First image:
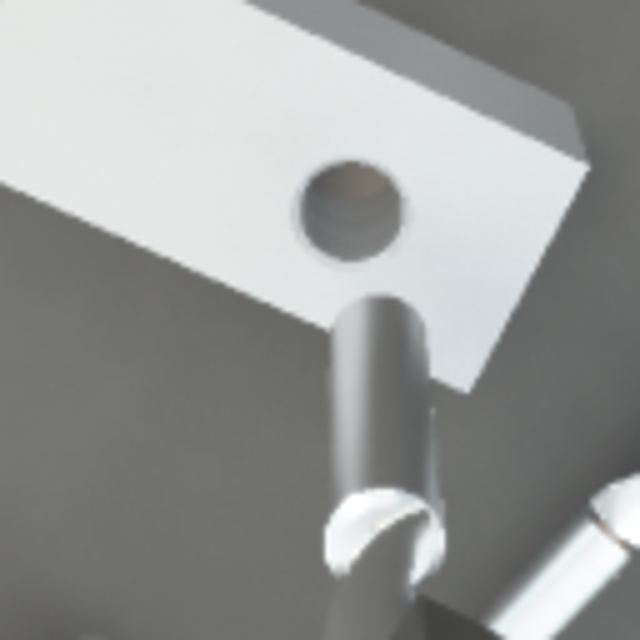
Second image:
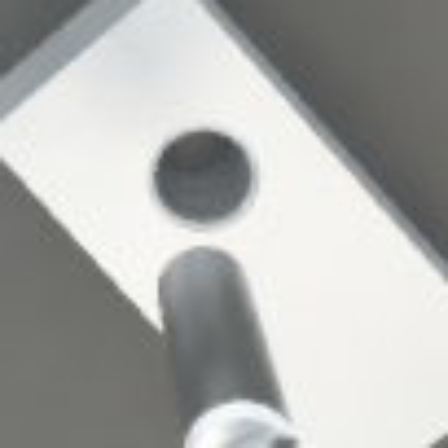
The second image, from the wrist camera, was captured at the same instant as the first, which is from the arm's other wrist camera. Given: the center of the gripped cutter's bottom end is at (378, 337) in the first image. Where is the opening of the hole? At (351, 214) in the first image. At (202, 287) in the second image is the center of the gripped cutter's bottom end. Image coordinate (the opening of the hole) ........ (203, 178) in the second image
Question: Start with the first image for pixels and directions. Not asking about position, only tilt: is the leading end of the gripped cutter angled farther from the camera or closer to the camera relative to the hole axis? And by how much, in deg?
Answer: 0 deg

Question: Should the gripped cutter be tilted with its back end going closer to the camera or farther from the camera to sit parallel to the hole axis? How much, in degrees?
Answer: 0 deg

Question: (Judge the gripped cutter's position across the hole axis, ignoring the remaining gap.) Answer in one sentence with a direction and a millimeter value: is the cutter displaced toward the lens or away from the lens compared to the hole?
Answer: It is displaced 1.2 mm toward the lens.

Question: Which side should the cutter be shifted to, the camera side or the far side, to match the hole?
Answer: The far side, 1.2 mm.
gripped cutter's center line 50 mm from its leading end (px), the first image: (386, 605)
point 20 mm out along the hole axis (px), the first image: (349, 279)
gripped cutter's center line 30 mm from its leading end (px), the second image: (229, 403)
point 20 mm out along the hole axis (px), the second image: (218, 230)
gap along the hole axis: 38.7 mm
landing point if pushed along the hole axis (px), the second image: (176, 178)
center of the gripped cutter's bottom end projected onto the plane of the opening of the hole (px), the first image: (378, 204)

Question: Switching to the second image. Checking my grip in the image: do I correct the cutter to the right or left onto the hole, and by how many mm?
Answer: Right, 2.9 mm
